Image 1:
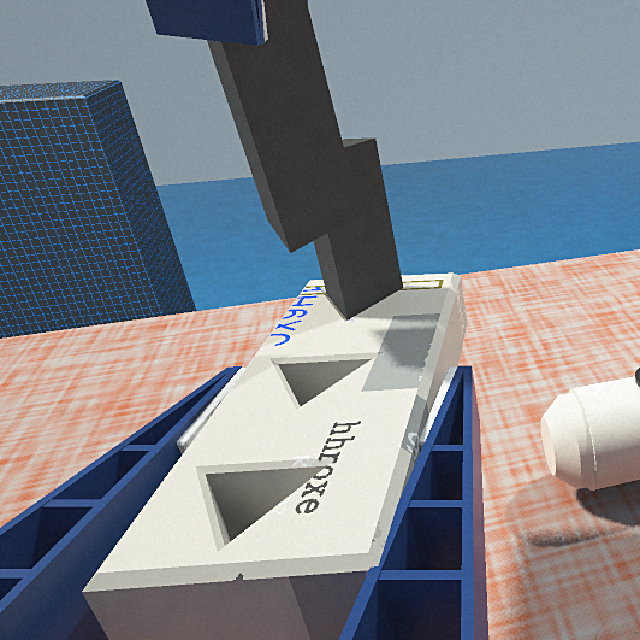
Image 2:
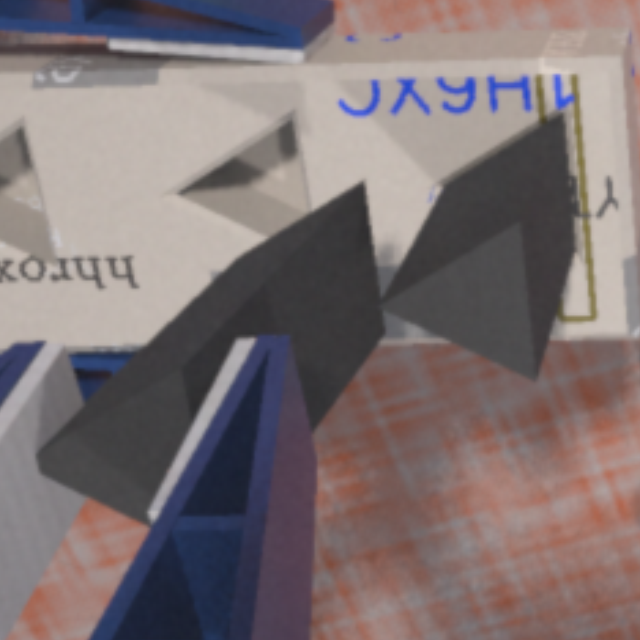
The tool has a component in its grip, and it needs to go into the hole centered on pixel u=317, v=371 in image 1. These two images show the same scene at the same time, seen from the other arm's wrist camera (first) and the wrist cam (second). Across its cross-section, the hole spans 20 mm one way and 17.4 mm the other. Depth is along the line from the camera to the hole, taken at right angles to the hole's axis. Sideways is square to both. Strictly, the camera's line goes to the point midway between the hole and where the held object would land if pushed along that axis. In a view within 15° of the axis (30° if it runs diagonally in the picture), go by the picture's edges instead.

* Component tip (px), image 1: [307, 228]
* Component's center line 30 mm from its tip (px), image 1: [260, 76]
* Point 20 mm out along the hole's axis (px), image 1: [293, 281]
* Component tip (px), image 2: [329, 257]
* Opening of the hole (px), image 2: [259, 194]
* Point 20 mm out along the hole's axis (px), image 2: [209, 253]
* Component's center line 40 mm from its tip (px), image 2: [185, 415]
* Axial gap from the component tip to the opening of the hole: 24.8 mm
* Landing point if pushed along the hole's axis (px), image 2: [377, 184]
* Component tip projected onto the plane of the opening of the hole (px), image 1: [333, 334]
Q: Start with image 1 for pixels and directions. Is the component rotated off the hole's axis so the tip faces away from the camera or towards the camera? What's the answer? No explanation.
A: Away
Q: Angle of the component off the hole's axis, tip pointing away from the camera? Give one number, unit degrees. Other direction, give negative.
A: 3.9
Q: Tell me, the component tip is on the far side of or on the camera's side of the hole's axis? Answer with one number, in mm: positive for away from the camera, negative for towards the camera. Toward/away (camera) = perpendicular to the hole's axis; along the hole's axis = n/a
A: 15.2
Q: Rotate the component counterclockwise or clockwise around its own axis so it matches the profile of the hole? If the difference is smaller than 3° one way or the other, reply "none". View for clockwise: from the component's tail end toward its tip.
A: none
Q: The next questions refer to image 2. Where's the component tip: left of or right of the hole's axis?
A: Right
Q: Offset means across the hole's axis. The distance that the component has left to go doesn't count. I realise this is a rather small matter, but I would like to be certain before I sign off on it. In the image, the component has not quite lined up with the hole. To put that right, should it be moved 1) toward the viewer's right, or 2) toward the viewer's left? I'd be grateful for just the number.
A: 2
